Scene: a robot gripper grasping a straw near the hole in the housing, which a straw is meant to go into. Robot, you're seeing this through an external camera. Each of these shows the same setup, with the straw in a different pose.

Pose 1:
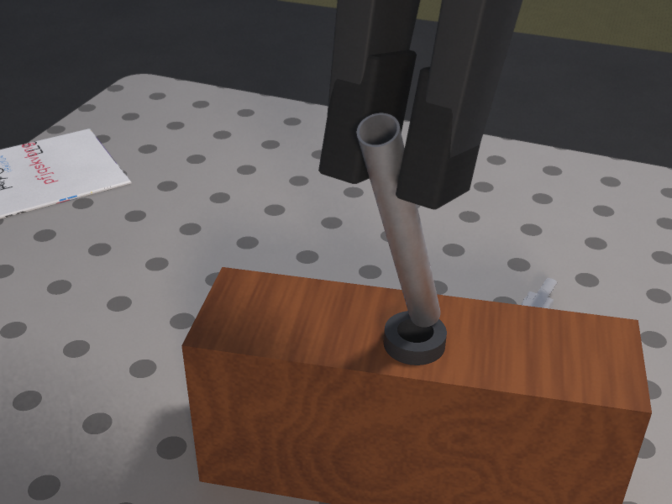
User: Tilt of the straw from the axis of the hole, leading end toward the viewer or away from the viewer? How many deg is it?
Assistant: 24° away
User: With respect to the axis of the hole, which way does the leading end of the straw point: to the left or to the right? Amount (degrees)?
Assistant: 9° right
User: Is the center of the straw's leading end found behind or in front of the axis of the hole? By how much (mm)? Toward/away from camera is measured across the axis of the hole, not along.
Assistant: 5 mm behind
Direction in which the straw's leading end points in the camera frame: [0.21, 0.52, 0.83]

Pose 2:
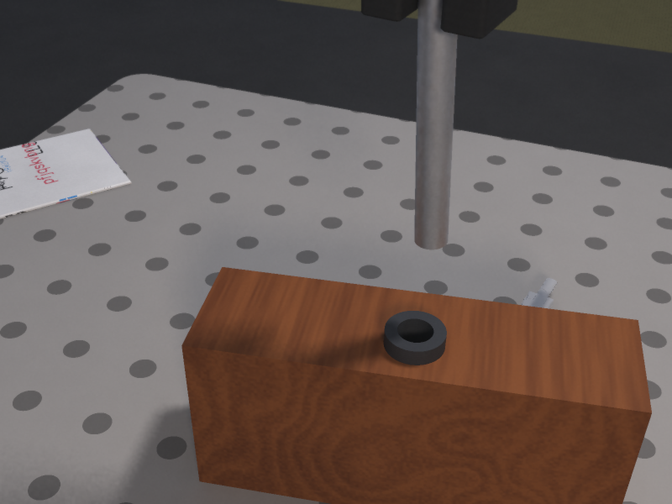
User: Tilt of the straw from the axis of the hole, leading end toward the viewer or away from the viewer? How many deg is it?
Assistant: 1° away
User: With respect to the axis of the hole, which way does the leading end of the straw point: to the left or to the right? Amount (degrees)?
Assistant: 3° right
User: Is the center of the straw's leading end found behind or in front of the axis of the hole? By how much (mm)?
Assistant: 4 mm behind
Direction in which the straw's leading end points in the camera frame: [0.04, 0.80, 0.60]

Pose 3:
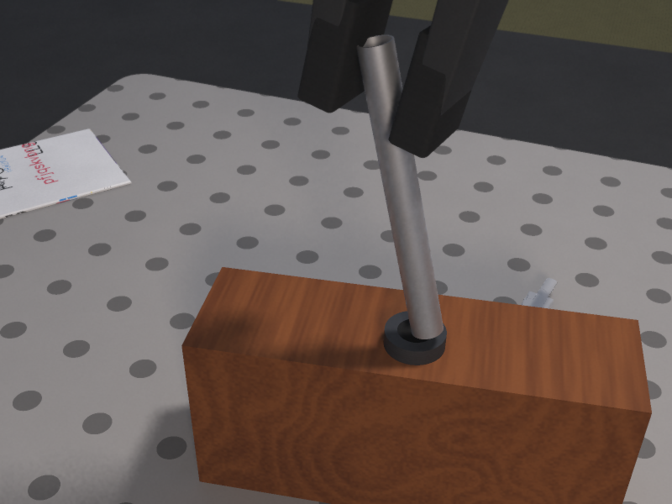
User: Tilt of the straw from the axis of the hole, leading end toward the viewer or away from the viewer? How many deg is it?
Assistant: 5° toward
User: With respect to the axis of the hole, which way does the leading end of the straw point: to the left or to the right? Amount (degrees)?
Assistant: 13° right
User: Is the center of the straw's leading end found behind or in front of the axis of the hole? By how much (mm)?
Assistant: 3 mm in front
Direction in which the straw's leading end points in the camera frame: [0.20, 0.85, 0.48]

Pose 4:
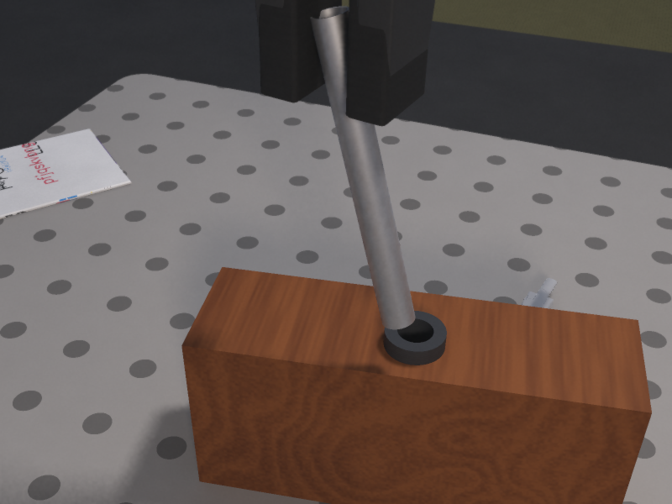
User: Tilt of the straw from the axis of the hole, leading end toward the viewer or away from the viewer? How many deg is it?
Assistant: 5° toward
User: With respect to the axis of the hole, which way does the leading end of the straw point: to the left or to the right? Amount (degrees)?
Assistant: 14° right
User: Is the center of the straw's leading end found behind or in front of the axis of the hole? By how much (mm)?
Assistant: 10 mm in front
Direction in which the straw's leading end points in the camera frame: [0.22, 0.86, 0.47]

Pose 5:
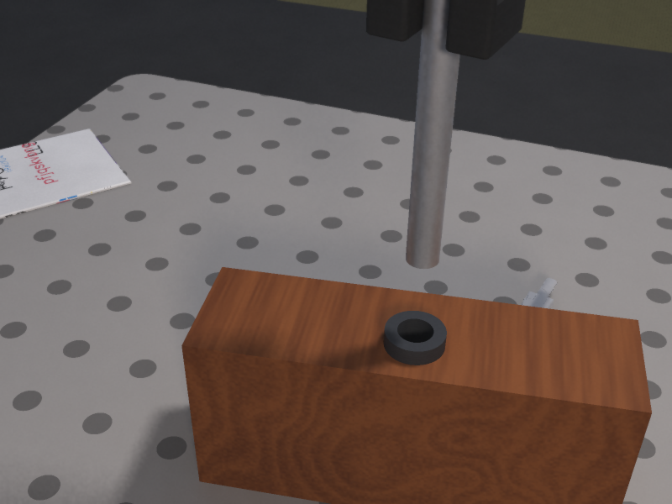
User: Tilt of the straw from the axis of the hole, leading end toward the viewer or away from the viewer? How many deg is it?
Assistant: 0°
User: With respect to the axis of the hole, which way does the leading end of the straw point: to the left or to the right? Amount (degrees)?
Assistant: 0°
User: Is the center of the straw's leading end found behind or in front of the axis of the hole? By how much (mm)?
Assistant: 0 mm
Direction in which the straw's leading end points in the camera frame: [-0.01, 0.81, 0.58]

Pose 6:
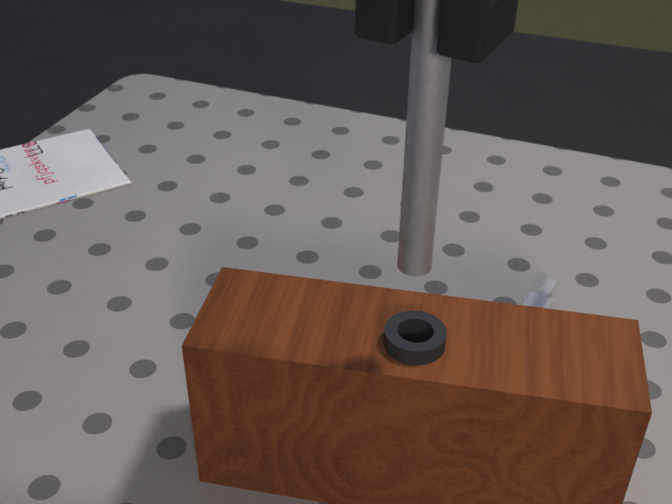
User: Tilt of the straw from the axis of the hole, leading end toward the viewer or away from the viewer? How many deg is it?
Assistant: 0°
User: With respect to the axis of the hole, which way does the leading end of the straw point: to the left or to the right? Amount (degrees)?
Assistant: 0°
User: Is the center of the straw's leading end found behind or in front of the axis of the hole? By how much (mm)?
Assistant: 5 mm in front
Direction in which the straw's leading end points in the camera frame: [-0.01, 0.81, 0.58]

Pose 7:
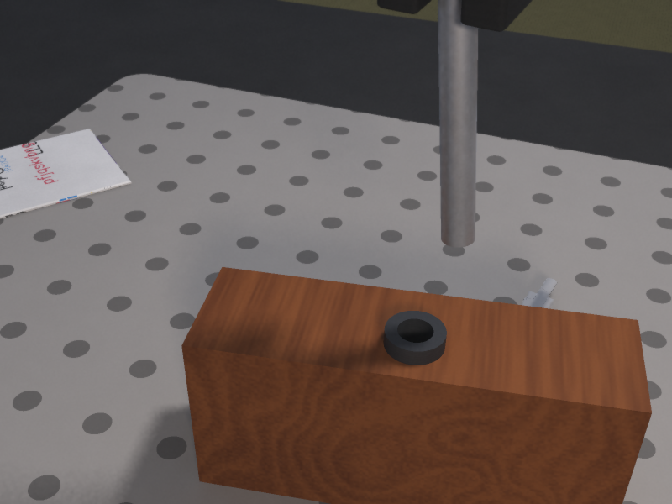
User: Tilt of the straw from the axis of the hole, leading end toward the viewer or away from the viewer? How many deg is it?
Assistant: 2° toward
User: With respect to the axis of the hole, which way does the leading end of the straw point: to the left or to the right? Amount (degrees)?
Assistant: 5° right
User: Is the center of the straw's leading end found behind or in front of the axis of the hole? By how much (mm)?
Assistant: 3 mm behind
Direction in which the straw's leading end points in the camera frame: [0.08, 0.83, 0.55]

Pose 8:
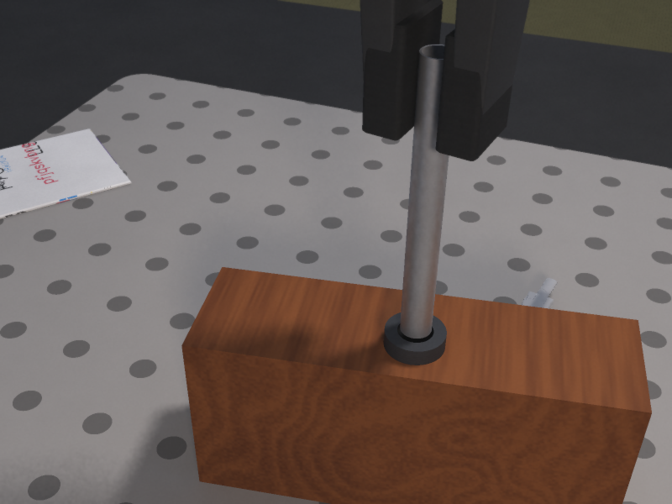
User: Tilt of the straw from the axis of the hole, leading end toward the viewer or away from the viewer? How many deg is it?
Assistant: 0°
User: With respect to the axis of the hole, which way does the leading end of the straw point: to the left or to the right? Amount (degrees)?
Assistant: 0°
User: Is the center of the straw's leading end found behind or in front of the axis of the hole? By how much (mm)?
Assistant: 0 mm
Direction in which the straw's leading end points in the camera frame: [-0.01, 0.81, 0.58]
